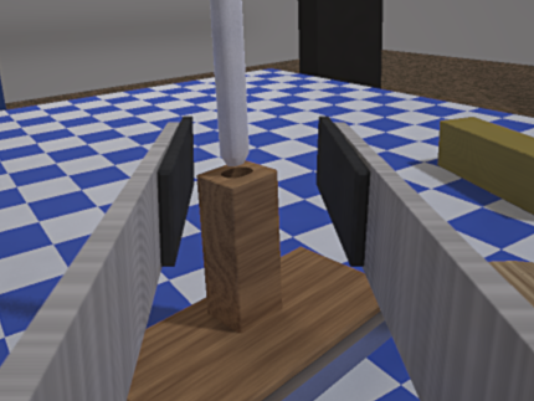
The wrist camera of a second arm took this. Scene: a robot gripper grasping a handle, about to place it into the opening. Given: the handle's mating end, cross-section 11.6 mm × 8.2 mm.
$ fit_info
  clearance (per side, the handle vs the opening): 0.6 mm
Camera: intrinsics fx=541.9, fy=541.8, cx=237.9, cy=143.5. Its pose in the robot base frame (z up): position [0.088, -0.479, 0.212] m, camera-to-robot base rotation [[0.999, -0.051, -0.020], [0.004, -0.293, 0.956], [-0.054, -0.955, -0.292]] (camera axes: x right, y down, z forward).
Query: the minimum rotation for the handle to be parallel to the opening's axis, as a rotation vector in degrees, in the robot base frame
[-1, 0, 0]
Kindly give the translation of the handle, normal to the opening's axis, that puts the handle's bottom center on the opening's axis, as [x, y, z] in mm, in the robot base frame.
[0.4, -0.3, 0.0]
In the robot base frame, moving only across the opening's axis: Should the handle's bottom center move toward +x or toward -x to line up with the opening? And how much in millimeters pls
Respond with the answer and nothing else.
+x, 0.4 mm
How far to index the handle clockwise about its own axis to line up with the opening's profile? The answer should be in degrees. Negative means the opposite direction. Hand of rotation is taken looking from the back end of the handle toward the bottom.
0
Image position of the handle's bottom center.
(235, 163)
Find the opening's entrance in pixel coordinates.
(237, 172)
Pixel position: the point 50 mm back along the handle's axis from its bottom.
(227, 25)
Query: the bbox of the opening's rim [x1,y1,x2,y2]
[220, 166, 253, 178]
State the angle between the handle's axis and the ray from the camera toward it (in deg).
70 degrees
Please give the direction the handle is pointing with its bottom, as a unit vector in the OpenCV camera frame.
[0.05, 0.95, 0.30]
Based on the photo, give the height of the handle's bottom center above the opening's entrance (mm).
3.4 mm
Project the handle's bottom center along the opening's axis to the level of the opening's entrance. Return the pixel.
(235, 172)
